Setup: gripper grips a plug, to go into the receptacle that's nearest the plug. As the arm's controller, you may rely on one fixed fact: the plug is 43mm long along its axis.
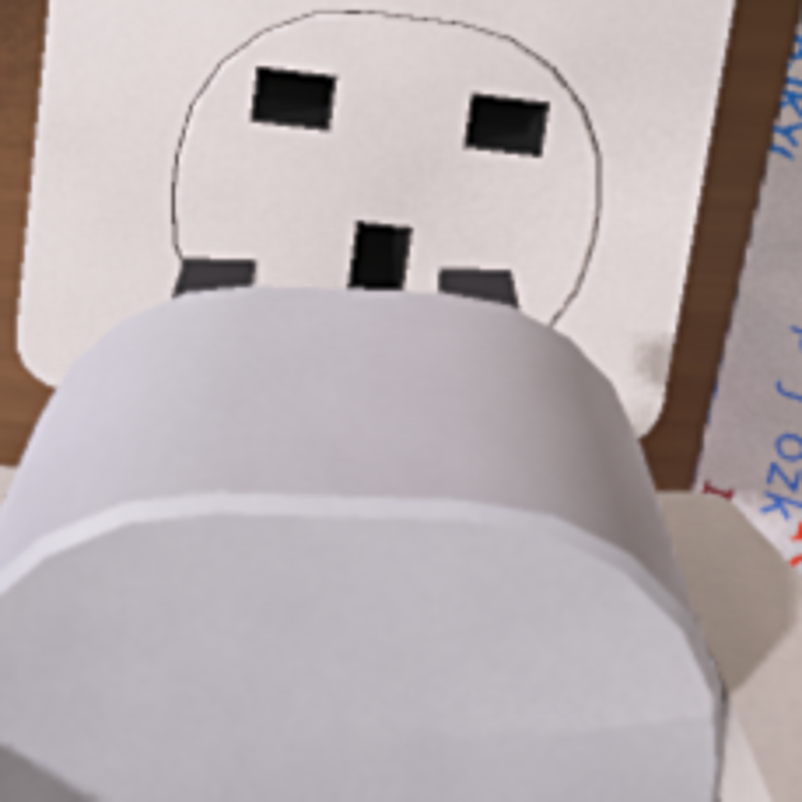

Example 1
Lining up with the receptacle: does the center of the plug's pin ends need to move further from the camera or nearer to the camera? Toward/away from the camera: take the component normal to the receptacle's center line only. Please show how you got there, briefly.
Leading end at (342, 380), receptacle at (388, 200)
Gap along the axis ≈ 20.9 mm
Pushed straight in, it lands at (344, 287)
Its miss has a component of 85.1 px further from the camera
Scale that way ≈ 9.2 px/mm
Offset = 85.1 / 9.2 = 9.2 mm
Final answer: nearer
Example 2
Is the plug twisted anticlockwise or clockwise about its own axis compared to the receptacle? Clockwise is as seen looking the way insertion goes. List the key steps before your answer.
Across its leading end, its midline runs from (182, 375) to (501, 386)
Matched to the receptacle, that would run from (182, 363) to (499, 398)
So it's rolled about 5° anticlockwise
Final answer: anticlockwise
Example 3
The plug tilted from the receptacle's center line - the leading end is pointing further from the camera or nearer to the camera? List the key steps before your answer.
If it were straight, the plug would be seen about 26° from end-on
It's seen about 31° from end-on
Its tail end leans 31 - 26 = 5° further from the camera, so its leading end points nearer to the camera
Final answer: nearer
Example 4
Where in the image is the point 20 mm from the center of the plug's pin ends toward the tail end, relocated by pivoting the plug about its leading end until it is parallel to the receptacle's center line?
(339, 507)
